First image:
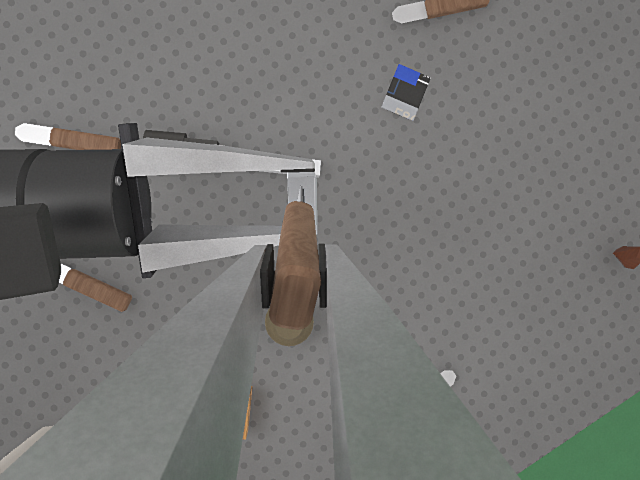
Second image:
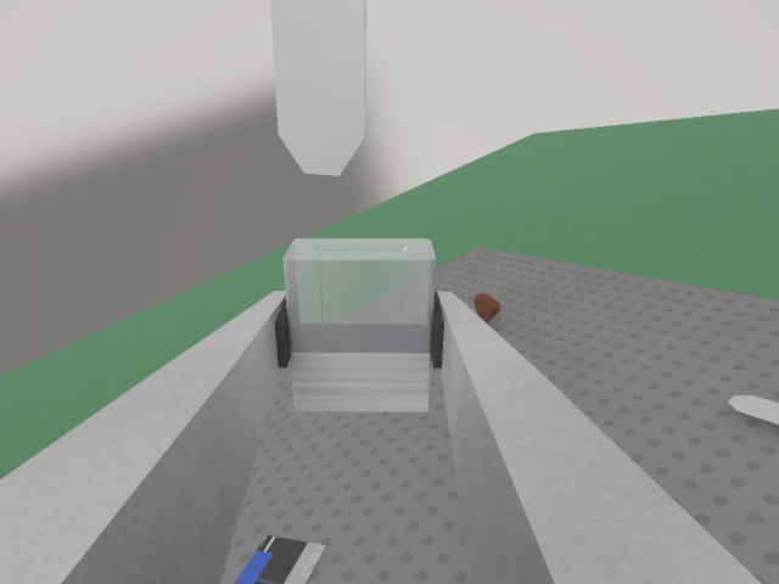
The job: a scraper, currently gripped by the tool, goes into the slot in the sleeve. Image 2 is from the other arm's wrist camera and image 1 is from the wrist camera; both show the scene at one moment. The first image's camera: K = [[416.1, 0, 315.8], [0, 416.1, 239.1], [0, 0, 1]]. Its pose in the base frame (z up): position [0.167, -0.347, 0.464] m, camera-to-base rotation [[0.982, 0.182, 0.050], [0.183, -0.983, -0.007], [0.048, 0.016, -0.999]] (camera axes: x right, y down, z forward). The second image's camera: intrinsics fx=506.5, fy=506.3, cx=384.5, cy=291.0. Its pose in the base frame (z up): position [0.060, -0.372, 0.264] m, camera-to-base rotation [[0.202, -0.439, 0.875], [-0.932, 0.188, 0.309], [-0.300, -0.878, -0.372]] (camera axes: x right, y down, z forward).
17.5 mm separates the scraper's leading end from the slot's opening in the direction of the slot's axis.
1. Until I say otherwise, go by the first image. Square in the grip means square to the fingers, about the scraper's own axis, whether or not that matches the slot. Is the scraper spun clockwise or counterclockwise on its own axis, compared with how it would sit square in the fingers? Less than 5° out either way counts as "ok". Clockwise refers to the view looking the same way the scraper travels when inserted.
clockwise

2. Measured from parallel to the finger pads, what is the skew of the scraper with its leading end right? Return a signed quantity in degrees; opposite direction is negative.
-1

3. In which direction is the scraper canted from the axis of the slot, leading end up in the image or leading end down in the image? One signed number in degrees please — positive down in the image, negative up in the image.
-1

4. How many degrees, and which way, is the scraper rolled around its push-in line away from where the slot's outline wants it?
13° clockwise.

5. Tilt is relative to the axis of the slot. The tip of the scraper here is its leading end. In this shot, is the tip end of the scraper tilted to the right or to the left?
It's tilted to the right.

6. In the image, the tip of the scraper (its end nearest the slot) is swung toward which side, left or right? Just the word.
right

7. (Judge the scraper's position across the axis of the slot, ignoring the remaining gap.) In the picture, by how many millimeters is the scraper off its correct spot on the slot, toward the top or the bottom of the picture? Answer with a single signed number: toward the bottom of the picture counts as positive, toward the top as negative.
-8 mm

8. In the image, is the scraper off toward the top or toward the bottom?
Top
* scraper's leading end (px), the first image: (297, 200)
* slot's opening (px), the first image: (302, 206)
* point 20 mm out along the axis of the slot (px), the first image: (304, 216)
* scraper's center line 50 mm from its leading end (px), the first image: (296, 231)
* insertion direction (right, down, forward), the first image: [-0.07, -0.32, 0.95]
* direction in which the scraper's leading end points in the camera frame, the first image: [-0.03, -0.34, 0.94]
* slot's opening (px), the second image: (360, 247)
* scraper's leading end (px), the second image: (322, 174)
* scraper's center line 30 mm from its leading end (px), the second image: (318, 18)
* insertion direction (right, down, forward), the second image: [0.00, 0.93, 0.38]
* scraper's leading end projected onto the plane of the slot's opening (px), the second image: (325, 251)
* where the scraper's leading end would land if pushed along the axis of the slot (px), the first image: (297, 192)
